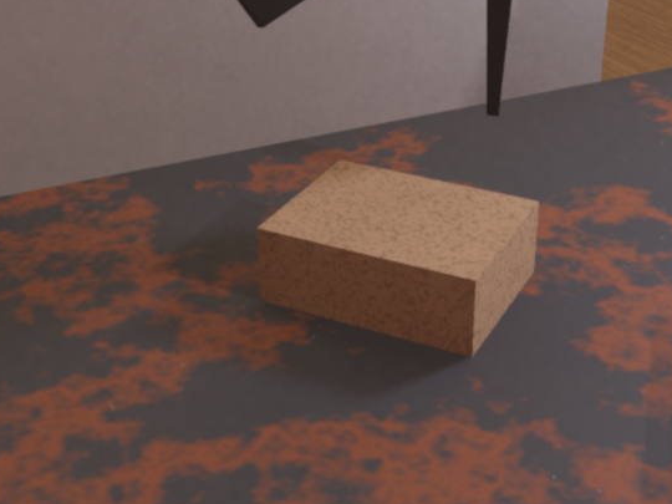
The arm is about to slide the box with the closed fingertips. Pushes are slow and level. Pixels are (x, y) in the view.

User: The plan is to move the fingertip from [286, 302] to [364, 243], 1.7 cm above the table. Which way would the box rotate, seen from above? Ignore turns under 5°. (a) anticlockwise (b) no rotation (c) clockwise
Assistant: c
